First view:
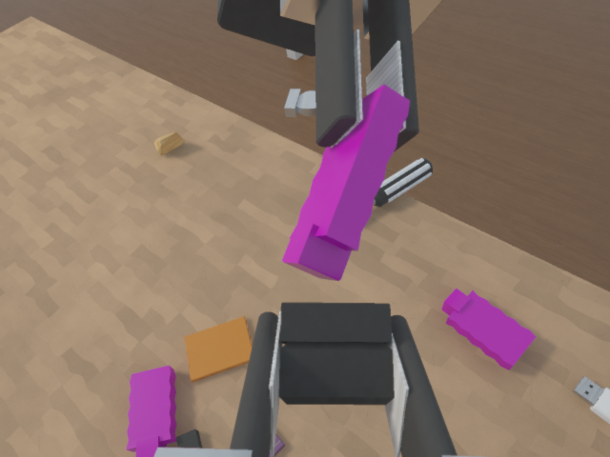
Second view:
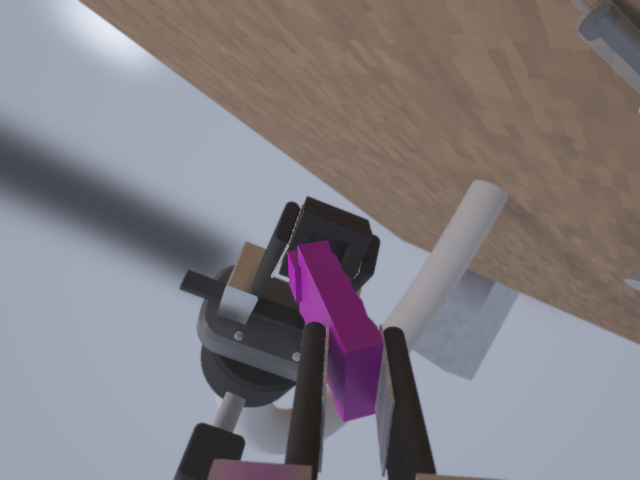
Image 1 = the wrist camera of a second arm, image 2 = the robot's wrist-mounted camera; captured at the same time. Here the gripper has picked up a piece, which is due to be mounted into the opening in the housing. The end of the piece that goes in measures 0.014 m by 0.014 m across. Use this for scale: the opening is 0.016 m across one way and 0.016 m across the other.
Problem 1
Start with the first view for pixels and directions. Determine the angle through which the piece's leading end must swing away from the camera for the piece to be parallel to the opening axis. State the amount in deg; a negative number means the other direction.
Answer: -4
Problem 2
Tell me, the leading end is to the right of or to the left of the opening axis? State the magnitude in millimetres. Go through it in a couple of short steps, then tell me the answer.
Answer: Leading end at (309, 271), opening at (331, 308)
Gap along the axis ≈ 10.6 mm
Pushed straight in, it lands at (309, 307)
Its miss has a component of 21.7 px to the left
Scale that way ≈ 3.47 px/mm
Offset = 21.7 / 3.47 = 6.3 mm
Answer: Left, 6.3 mm
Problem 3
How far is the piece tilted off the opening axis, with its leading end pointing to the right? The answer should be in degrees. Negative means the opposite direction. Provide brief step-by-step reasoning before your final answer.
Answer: Leading end at (309, 271)
50 mm back along its center line: (366, 124)
If it were straight, that would be at (310, 121)
The difference has a component of 55.8 px to the right
At about 3.11 px/mm, that's 55.8 / 3.11 = 17.9 mm
Its back end leans asin(17.9 / 50) = 21° that way, so its leading end points to the left
Answer: -21
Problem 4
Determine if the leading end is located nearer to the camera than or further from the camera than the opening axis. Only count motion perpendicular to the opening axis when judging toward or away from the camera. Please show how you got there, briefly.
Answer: The first view: leading end at (309, 271), opening at (331, 308)
The second view: leading end at (306, 263), opening at (324, 256)
Let g be the gap along the axis, d the offset away from the first view's camera, and s the offset to the right in the first view
s ≈ -6.3 mm
In the first view it looks 10.7 mm out along the axis: 0.99 g - 0.11 d = 10.7
In the second view it looks 3.0 mm out along the axis: 0.36 g - 0.86 d + 0.37 s = 3.0
Solving: g = 10.6 mm, d = -1.8 mm
Answer: Nearer
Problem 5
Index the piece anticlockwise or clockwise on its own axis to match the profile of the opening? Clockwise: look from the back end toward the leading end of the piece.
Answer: Clockwise
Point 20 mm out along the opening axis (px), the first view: (330, 241)
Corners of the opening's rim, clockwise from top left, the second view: (313, 230), (352, 245), (336, 280), (298, 266)
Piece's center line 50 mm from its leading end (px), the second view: (353, 366)
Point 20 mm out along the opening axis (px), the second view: (324, 277)
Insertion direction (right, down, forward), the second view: [0.02, -0.33, 0.94]
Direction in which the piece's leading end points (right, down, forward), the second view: [-0.28, -0.51, 0.82]
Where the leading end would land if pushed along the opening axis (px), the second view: (308, 253)
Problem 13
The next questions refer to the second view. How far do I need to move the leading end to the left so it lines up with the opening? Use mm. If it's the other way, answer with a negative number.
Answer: -6.5
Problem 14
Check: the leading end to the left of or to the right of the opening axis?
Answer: Left
